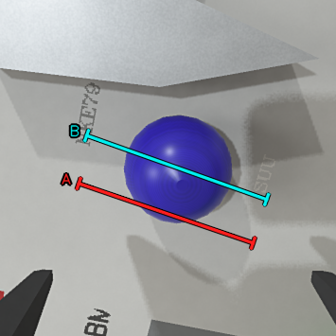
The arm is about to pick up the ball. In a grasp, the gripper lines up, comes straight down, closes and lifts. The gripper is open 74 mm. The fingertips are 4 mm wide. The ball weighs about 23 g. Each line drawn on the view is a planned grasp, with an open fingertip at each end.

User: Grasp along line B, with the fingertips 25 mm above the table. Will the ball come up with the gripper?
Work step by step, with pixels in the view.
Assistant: Open fingertips: (86, 135) and (266, 199)
Way in: clear.
The fingers overlap it by 17 mm from their tips.
Width at the pads: 40 mm
Once gripped, the pads press on it about 10° from head-on.
Weight: about 23 g
Center of mass: (177, 169), 1 mm horizontally from the middle of where it's gripped
The pads can hold that.
Answer: Yes.
